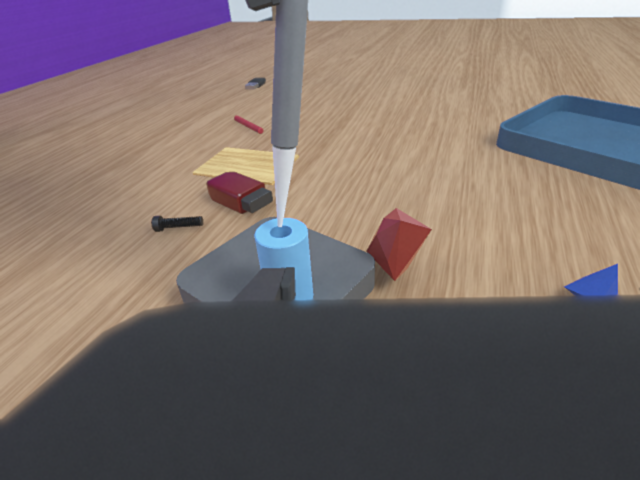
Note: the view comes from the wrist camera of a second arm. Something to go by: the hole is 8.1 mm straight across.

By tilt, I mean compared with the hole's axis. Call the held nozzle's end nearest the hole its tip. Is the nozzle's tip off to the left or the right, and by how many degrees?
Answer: The left, 9.7°
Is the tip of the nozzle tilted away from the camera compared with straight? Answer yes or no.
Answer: no
